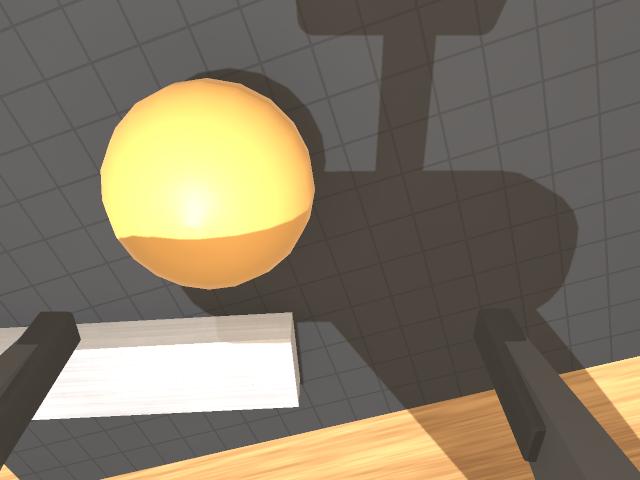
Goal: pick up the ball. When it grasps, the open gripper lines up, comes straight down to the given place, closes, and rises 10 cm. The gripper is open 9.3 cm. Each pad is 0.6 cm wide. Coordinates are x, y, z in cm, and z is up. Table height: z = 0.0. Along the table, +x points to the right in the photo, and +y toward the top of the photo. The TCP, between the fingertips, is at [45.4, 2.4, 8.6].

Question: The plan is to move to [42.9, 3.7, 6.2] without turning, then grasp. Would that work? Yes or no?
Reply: No

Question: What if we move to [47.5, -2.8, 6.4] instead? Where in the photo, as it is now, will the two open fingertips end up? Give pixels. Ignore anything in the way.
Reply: [210, 408] and [497, 406]

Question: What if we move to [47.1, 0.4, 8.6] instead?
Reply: [164, 386] and [530, 383]
